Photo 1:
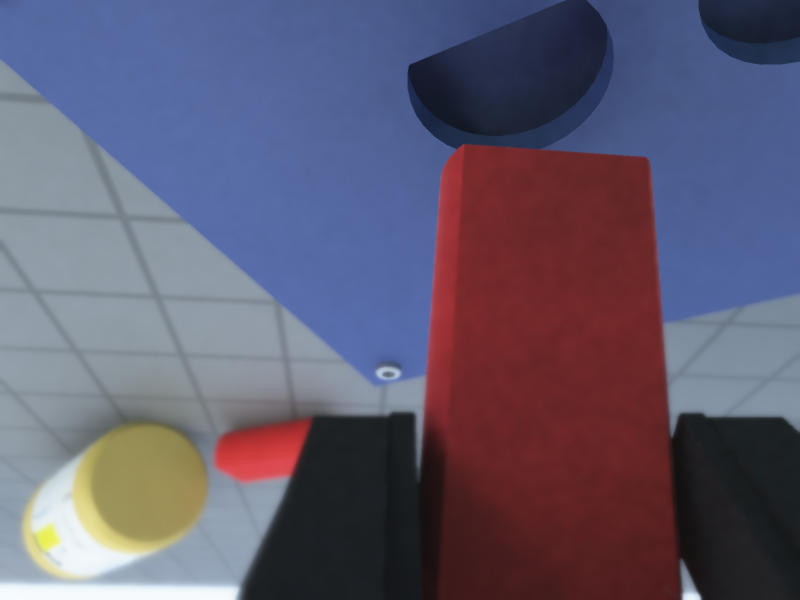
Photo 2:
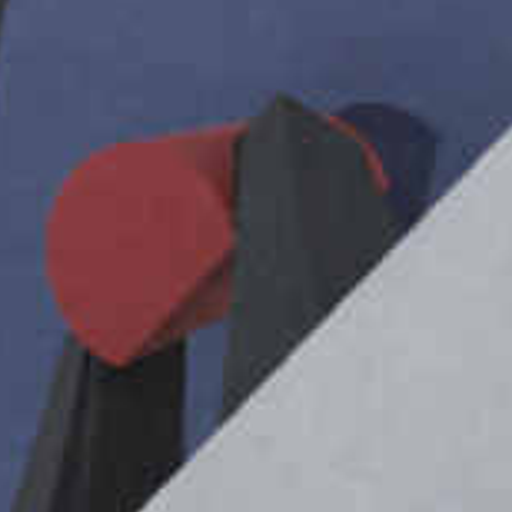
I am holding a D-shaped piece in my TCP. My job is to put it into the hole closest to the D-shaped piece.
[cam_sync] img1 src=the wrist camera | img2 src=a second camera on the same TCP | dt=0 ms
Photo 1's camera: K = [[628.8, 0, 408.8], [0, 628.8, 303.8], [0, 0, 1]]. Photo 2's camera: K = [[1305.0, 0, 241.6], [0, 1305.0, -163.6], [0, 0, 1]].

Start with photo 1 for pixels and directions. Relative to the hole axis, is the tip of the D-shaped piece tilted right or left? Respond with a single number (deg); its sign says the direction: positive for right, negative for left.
7.7
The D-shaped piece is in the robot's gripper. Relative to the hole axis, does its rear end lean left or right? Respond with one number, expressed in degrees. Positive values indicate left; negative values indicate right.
7.7
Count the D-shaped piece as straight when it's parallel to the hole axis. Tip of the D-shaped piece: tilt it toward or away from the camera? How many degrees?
Away, 10.2°
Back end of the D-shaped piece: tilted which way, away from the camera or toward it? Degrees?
Away from the camera, 10.2°
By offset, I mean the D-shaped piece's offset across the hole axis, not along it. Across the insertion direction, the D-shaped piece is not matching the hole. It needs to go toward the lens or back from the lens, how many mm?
Toward the lens, 5 mm.
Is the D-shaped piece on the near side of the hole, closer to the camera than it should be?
No
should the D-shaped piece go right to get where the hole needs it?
no
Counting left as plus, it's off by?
-1 mm
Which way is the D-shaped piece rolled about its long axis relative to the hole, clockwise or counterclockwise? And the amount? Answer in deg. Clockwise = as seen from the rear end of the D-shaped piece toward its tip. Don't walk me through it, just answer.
Clockwise, 25.9 degrees
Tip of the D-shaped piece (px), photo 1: [542, 185]
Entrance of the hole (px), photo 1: [508, 80]
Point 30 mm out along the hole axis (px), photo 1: [552, 383]
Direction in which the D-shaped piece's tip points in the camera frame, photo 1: [0.08, -0.92, 0.38]
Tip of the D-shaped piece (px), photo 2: [309, 199]
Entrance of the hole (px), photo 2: [378, 184]
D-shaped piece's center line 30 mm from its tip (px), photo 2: [166, 245]
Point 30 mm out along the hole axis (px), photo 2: [291, 297]
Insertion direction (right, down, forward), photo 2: [0.35, -0.08, 0.93]
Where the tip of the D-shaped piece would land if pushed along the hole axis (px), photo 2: [332, 172]
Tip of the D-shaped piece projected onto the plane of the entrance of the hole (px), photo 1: [531, 120]
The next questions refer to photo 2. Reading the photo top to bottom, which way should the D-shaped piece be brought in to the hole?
Toward the bottom
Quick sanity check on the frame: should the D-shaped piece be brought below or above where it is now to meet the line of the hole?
Below
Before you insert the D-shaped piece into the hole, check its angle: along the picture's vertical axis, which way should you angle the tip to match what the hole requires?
Up
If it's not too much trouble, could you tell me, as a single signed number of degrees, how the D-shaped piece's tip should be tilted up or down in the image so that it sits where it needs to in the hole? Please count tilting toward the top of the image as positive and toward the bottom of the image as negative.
+11.2°
